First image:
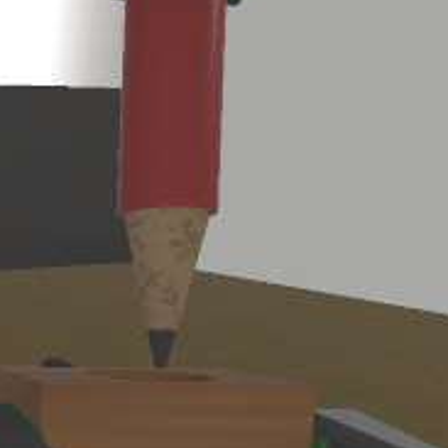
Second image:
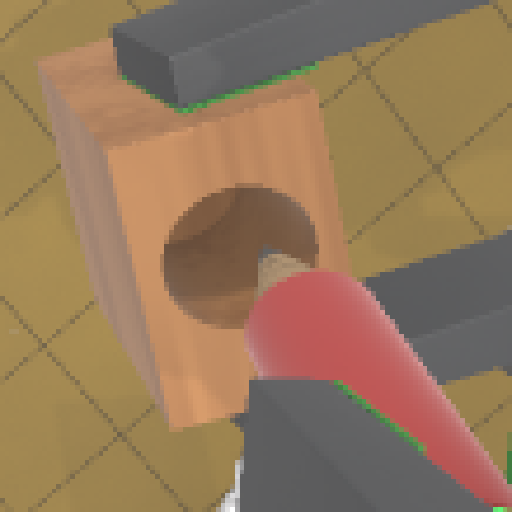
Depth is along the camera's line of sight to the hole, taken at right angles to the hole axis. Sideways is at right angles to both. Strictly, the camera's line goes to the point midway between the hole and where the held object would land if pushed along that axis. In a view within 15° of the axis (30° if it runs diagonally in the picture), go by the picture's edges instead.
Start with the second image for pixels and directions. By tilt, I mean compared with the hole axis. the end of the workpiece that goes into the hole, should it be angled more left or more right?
left

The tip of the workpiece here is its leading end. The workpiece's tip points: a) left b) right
b

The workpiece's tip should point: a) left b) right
a

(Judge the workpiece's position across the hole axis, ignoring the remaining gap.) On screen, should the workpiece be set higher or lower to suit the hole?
lower

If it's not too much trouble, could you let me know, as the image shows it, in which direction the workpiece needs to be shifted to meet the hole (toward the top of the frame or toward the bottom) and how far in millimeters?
Toward the bottom of the frame, 1.6 mm

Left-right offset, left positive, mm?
-2.9 mm
